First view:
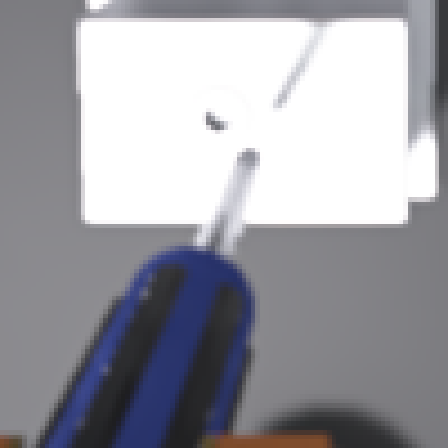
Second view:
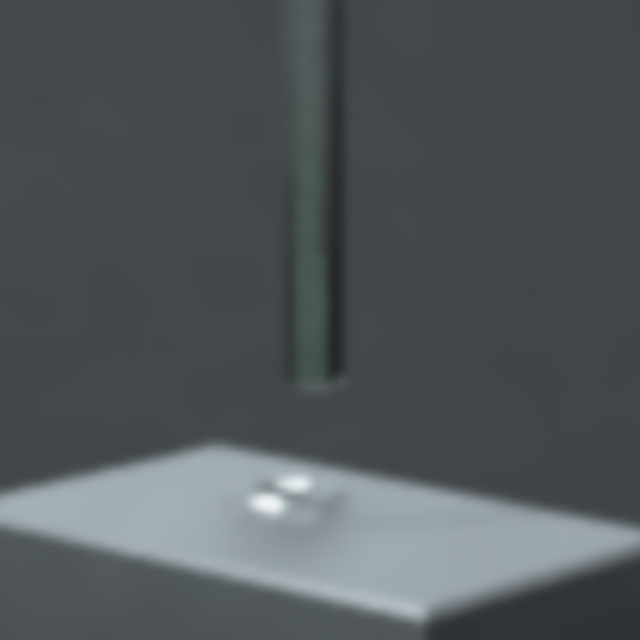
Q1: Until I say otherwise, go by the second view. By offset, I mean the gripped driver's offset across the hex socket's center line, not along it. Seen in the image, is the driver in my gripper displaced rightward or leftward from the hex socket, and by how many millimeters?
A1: Rightward, 1.8 mm

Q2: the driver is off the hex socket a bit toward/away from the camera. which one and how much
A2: toward, 6.1 mm

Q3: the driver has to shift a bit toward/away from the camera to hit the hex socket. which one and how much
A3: away, 6.1 mm

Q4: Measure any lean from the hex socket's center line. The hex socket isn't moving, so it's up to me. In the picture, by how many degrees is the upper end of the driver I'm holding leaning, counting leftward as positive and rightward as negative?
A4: 2°
